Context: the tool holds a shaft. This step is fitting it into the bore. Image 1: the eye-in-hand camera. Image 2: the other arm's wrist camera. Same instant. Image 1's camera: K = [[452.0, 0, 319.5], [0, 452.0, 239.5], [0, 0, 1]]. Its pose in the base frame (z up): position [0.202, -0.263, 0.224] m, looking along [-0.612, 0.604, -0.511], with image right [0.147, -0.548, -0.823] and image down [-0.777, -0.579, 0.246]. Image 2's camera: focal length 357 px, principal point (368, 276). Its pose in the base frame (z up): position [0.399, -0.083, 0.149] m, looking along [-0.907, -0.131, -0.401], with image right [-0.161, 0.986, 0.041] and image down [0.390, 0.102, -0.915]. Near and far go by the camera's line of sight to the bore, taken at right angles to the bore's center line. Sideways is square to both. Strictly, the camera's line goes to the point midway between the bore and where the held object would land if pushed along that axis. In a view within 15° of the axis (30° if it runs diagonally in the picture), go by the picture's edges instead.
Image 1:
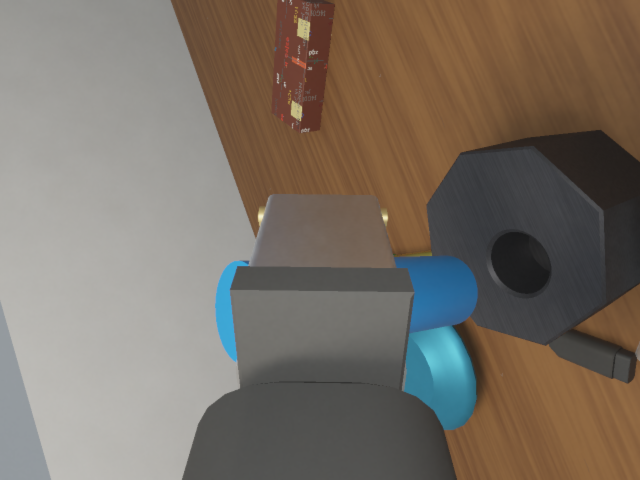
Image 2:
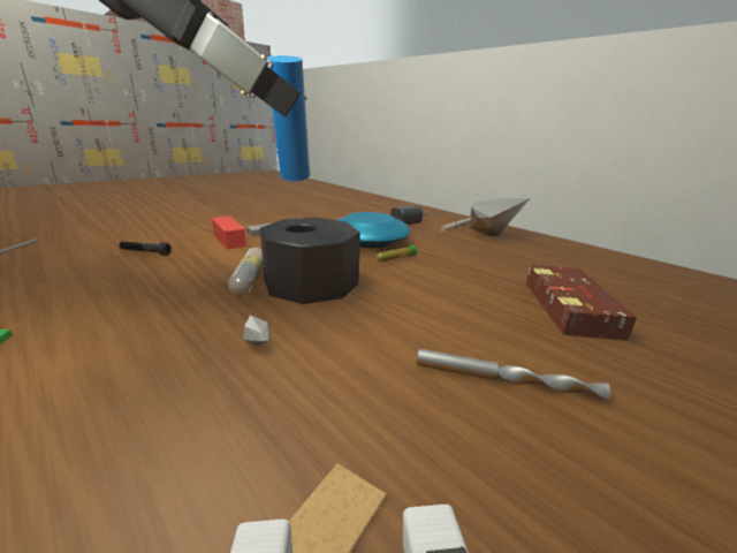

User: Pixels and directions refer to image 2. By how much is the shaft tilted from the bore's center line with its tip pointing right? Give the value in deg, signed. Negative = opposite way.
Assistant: +3
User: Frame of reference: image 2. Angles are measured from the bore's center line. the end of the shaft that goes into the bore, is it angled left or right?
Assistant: right
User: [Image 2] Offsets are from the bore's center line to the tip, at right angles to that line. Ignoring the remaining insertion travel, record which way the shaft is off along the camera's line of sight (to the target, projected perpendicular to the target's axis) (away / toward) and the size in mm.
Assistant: Toward, 5.1 mm
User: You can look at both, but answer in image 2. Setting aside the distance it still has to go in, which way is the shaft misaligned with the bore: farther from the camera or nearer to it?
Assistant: Nearer
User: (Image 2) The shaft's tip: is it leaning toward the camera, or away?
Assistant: away
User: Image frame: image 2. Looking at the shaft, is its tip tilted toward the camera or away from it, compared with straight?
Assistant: away
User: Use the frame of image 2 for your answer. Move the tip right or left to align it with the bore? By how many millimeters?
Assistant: Right, 3.0 mm
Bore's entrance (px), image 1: (516, 264)
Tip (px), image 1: (446, 290)
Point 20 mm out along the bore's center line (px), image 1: (488, 277)
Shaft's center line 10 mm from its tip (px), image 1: (430, 291)
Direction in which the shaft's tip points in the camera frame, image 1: [0.78, 0.01, 0.63]
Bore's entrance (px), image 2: (300, 227)
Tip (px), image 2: (295, 174)
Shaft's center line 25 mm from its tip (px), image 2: (292, 146)
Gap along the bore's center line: 49.6 mm
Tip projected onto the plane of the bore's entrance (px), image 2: (297, 229)
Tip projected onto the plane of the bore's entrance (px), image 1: (524, 255)
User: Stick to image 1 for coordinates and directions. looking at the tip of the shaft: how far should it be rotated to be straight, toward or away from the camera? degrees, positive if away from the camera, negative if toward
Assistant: -13°
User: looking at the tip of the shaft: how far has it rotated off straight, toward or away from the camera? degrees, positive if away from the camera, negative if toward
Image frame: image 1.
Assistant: +13°
